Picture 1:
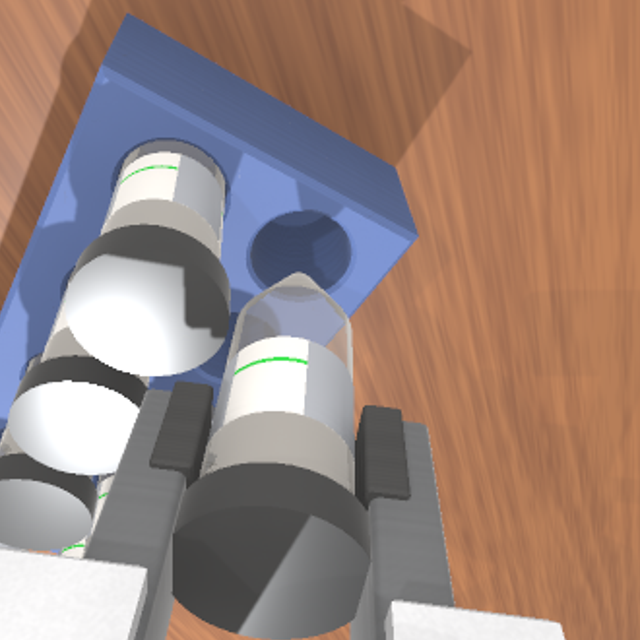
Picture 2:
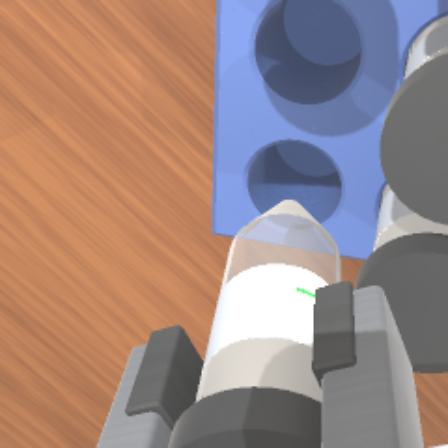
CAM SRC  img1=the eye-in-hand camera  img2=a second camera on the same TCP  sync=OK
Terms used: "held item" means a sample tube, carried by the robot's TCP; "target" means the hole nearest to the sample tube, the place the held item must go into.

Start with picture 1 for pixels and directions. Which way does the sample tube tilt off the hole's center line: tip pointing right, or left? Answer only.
Right

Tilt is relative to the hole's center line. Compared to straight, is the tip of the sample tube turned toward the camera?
No

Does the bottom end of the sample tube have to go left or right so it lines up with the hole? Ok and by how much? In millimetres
1 mm right

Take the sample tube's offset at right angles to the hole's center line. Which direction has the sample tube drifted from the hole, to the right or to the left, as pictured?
It has drifted to the left.

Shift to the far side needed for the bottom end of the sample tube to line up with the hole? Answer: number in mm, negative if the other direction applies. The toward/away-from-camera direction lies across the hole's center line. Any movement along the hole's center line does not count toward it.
+1
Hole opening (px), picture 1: [301, 258]
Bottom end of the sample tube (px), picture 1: [298, 284]
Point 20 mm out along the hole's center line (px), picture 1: [305, 303]
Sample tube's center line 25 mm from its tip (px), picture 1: [293, 339]
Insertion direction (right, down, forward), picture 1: [-0.02, -0.66, 0.75]
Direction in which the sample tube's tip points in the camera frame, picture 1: [0.09, -0.58, 0.81]
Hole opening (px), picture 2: [293, 189]
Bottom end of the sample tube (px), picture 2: [289, 210]
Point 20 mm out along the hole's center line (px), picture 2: [278, 222]
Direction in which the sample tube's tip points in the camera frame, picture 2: [0.09, -0.58, 0.81]
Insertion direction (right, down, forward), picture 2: [0.23, -0.52, 0.82]
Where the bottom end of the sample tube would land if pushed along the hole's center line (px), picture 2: [297, 189]
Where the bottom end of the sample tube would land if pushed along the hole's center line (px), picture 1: [296, 256]

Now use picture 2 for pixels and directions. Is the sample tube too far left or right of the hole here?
right

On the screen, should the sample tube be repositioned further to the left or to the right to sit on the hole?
It should be repositioned further to the left.
